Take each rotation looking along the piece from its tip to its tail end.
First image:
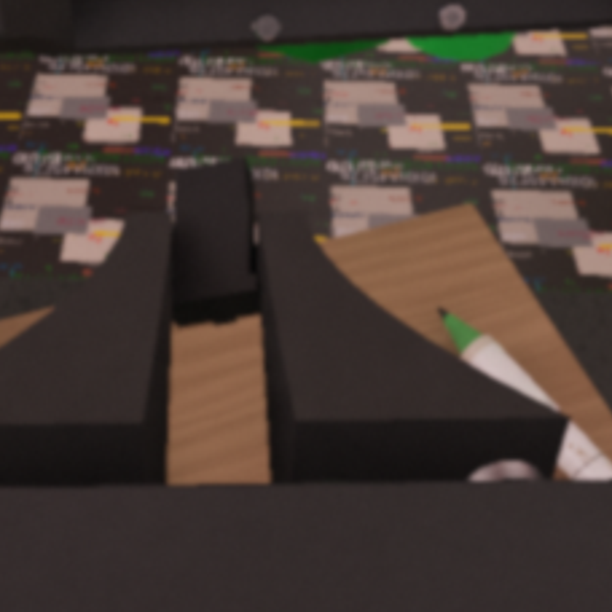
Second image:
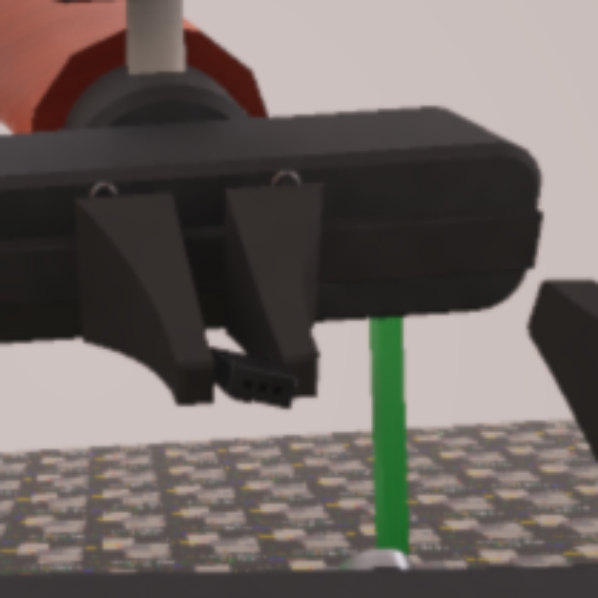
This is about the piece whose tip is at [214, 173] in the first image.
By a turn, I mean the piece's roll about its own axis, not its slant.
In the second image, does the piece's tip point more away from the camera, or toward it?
Toward
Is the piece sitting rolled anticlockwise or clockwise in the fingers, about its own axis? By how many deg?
16° clockwise
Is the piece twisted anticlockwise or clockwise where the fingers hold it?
Clockwise
